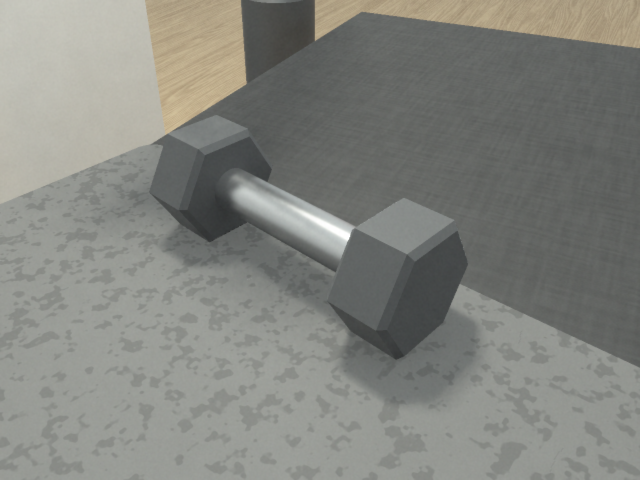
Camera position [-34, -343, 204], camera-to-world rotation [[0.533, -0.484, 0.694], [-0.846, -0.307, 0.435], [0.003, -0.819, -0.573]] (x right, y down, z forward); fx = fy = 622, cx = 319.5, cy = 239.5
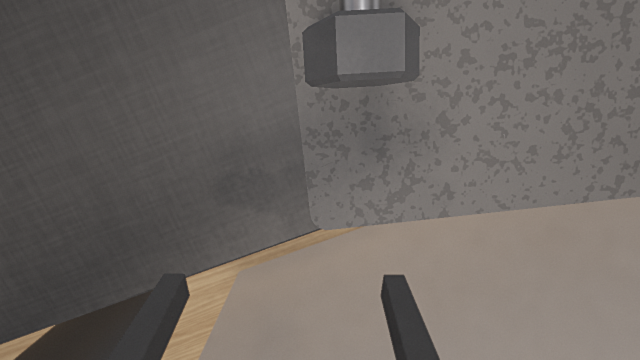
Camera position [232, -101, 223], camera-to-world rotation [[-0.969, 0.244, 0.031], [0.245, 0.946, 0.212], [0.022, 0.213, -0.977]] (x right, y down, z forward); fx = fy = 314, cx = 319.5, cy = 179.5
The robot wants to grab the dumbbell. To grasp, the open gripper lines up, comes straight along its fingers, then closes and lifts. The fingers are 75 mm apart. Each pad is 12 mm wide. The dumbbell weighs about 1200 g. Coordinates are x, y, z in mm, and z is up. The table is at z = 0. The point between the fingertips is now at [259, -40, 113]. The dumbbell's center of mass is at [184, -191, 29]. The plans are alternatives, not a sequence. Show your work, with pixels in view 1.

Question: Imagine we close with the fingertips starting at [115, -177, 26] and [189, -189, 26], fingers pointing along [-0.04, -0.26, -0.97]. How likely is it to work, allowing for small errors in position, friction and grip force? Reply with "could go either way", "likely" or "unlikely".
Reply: Open fingertips: [182, 291] and [297, 222]
Their height above the table: 26 mm
Way in: a finger hits the dumbbell at [283, 192].
Answer: unlikely

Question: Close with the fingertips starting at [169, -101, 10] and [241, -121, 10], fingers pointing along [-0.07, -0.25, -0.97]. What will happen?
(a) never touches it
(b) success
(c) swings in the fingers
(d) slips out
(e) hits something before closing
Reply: Open fingertips: [151, 217] and [254, 174]
Their height above the table: 10 mm
Way in: clear.
The fingers overlap it by 27 mm from their tips.
They meet a corner or a slope.
That's too steep for friction to hold.
Answer: d
